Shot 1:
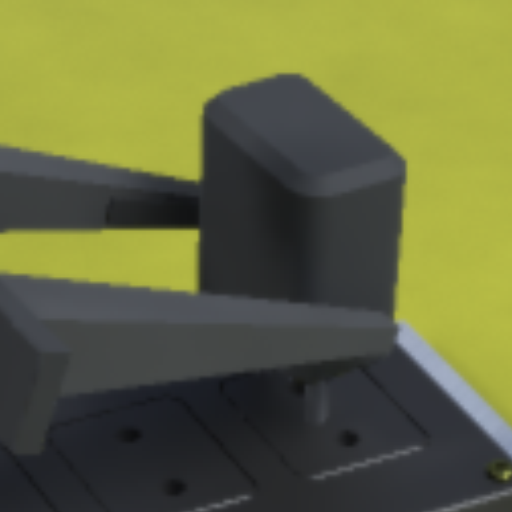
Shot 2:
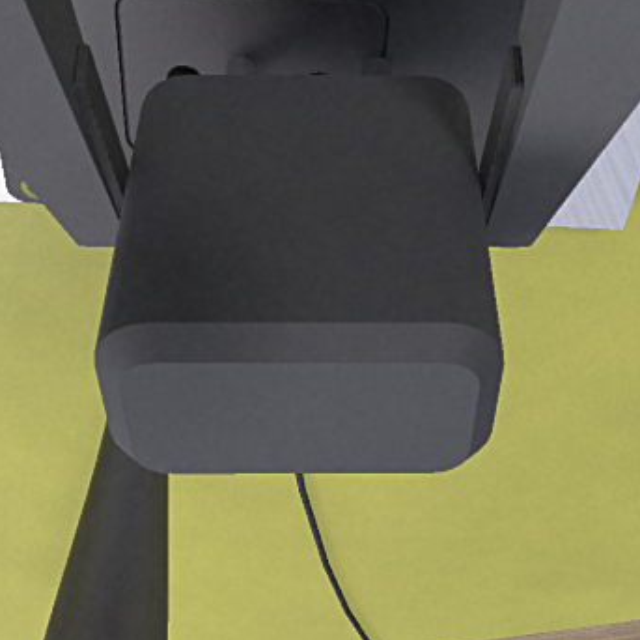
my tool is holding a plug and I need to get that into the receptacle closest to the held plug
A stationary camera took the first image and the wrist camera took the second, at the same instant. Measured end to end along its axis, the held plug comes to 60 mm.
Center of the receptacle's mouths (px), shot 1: (323, 412)
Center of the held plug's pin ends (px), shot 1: (288, 395)
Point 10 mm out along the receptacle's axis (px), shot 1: (325, 369)
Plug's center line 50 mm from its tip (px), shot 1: (301, 170)
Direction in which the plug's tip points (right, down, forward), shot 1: [-0.02, 0.77, 0.64]
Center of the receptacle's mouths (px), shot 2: (251, 83)
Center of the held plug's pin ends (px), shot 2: (308, 67)
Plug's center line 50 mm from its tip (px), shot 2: (302, 346)
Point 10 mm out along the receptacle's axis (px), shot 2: (248, 128)
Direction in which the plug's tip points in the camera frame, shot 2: [-0.01, -0.71, 0.71]
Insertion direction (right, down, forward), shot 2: [-0.01, -0.71, 0.71]
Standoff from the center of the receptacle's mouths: 0.2 mm
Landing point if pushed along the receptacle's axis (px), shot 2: (308, 67)
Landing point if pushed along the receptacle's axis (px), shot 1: (288, 396)

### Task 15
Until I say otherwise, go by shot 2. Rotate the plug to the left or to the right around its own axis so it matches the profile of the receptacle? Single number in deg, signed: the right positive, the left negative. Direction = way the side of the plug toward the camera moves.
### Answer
3.5

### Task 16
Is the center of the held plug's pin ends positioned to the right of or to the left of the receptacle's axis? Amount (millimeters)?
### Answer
Right, 7.8 mm

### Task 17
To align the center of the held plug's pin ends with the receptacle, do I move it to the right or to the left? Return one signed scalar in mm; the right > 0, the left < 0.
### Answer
-7.8

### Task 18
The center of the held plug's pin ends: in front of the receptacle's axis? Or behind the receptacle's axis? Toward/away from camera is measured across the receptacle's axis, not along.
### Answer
In front
